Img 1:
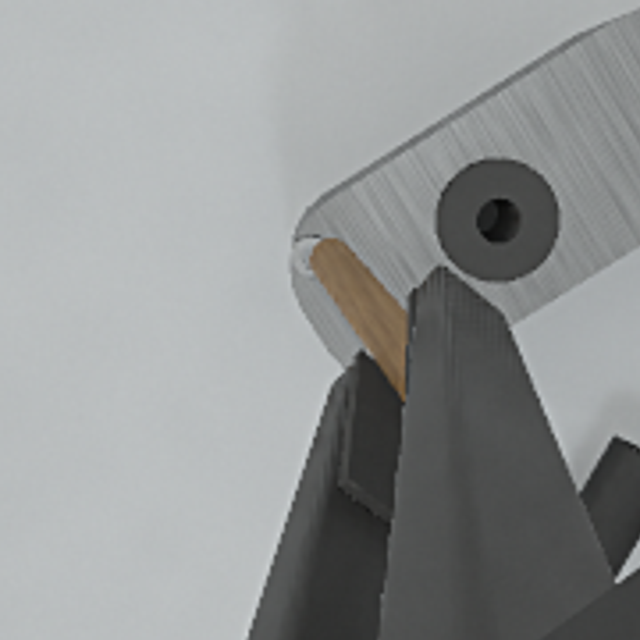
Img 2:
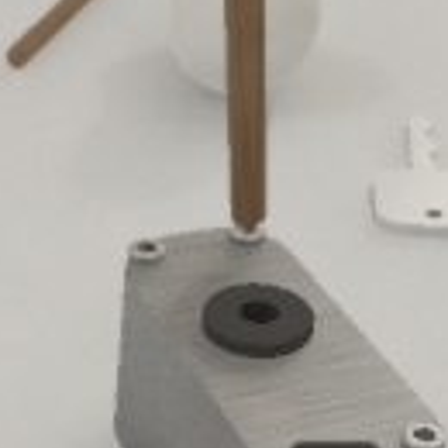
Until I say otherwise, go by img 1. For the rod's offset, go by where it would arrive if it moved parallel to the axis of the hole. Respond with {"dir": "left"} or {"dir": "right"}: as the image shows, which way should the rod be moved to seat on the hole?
{"dir": "right"}

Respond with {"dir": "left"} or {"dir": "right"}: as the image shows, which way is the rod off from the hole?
{"dir": "left"}

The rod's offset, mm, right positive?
-24.3 mm

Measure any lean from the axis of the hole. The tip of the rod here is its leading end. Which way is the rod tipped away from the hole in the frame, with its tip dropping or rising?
rising

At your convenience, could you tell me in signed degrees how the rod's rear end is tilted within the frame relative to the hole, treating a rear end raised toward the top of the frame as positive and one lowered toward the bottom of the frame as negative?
-7°

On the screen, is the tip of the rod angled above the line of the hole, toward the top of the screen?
Yes

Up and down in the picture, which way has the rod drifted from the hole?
Down

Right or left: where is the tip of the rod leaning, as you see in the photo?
left

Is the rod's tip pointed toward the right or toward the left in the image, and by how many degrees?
Toward the left, 8°
